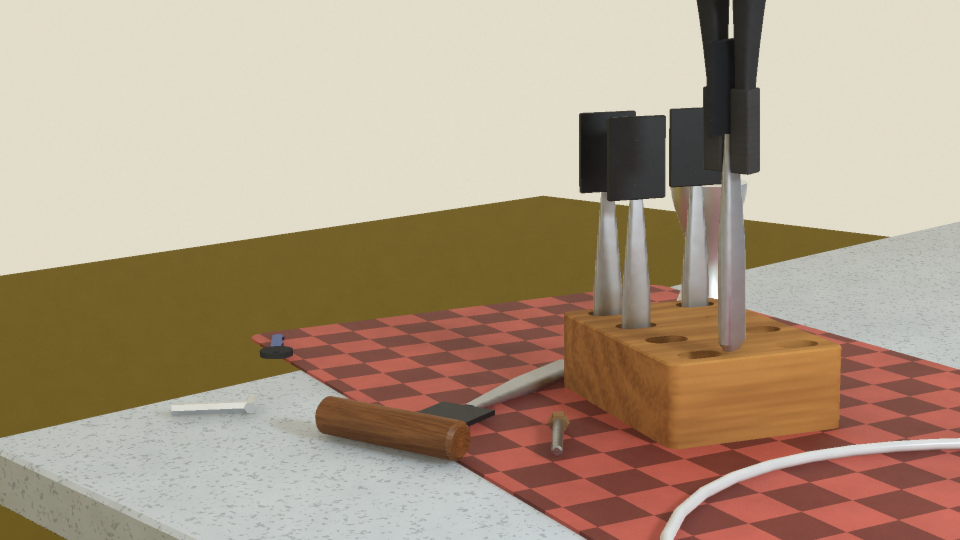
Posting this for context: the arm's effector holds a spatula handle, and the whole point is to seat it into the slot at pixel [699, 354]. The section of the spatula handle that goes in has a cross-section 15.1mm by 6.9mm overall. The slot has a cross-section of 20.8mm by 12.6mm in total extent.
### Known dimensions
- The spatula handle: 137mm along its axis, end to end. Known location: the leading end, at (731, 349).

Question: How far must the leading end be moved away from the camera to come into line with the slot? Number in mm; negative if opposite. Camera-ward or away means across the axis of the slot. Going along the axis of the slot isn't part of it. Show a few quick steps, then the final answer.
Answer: Leading end at (731, 349), slot at (699, 354)
Gap along the axis ≈ 3.6 mm
Pushed straight in, it lands at (731, 357)
Its miss has a component of 1.9 px closer to the camera
Scale that way ≈ 0.54 px/mm
Offset = 1.9 / 0.54 = 3.5 mm
Answer: +3.5

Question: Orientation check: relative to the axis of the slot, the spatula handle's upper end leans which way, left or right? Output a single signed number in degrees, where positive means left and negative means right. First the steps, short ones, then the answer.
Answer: Leading end at (731, 349)
50 mm back along its center line: (731, 239)
If it were straight, that would be at (733, 238)
The difference has a component of 2.2 px left
At about 2.32 px/mm, that's 2.2 / 2.32 = 0.9 mm
Its upper end leans asin(0.9 / 50) = 1° that way, so its leading end points right
Answer: +1

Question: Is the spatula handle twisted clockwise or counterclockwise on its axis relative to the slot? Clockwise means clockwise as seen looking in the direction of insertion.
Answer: Counterclockwise

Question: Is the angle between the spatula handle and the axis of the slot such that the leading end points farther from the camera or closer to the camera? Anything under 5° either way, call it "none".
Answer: none
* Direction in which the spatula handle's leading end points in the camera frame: [0.05, 0.97, 0.25]
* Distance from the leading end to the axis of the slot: 14.5 mm
